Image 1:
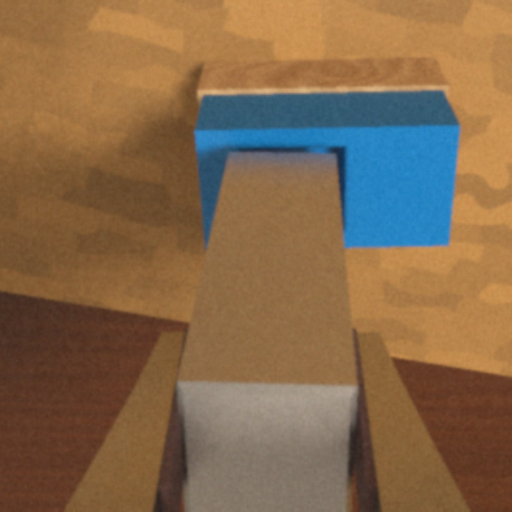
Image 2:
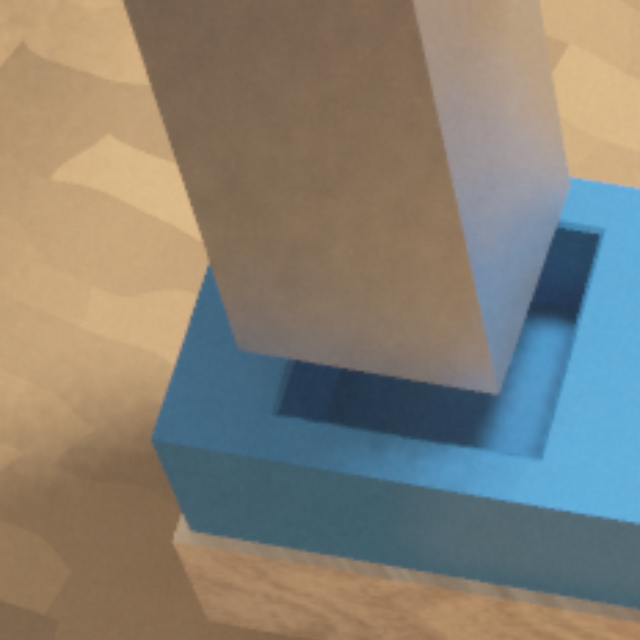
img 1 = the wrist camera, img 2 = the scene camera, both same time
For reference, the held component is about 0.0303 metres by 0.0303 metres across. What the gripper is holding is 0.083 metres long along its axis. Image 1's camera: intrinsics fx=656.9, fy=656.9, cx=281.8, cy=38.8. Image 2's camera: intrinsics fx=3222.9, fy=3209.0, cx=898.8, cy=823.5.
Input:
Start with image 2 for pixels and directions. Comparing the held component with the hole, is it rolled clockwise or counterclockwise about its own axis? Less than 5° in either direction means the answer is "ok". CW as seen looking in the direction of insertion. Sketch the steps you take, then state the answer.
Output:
Across its tip, its midline runs from (291, 252) to (526, 292)
Matched to the hole, that would run from (290, 255) to (527, 290)
So it's rolled about 1° clockwise
=> ok
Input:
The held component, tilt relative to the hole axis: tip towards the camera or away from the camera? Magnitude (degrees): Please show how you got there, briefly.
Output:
If it were straight, the held component would be seen about 34° from end-on
It's seen about 39° from end-on
Its rear end leans 39 - 34 = 5° away from the camera, so its tip points towards the camera
=> 5° towards
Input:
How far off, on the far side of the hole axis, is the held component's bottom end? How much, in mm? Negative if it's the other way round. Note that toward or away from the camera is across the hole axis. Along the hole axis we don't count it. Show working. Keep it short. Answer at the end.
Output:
Image 2: tip at (408, 272), hole at (440, 320)
Image 1: tip at (282, 196), hole at (294, 191)
Let g be the gap along the axis, d the offset away from image 2's camera, and s the offset to the right in image 2
s ≈ -2.1 mm
In image 2 it looks 6.0 mm out along the axis: 0.54 g + 0.84 d = 6.0
In image 1 it looks 1.3 mm out along the axis: 0.59 g - 0.72 d - 0.36 s = 1.3
Solving: g = 5.4 mm, d = 3.7 mm
=> 3.7
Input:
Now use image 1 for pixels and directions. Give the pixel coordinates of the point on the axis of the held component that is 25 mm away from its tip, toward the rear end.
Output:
(279, 250)
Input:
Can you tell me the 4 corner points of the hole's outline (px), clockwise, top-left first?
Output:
(241, 149), (345, 147), (344, 231), (245, 233)
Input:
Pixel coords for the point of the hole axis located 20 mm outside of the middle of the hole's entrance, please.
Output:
(295, 236)
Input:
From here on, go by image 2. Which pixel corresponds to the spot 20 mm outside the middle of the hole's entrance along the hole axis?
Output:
(415, 222)
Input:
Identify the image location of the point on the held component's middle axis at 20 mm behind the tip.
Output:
(380, 158)
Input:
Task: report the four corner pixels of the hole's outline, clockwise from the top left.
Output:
(346, 189), (599, 231), (538, 455), (276, 411)
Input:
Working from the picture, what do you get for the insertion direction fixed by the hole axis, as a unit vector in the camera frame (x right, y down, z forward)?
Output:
[0.00, 0.39, 0.92]
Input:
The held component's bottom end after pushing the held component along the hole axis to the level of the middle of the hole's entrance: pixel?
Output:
(415, 298)
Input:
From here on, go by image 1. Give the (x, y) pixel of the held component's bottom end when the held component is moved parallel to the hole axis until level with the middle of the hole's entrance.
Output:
(282, 185)
